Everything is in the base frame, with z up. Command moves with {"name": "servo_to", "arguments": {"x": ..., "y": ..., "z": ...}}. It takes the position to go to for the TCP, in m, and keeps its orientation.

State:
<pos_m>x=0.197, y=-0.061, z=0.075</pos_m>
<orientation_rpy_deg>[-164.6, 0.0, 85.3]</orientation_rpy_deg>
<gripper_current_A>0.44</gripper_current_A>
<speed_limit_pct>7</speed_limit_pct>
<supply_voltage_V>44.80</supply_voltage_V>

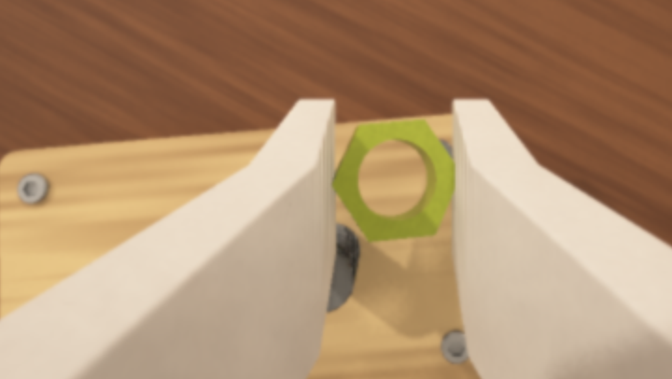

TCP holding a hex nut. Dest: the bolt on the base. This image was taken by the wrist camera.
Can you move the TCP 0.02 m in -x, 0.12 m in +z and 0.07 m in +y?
{"name": "servo_to", "arguments": {"x": 0.177, "y": 0.009, "z": 0.195}}
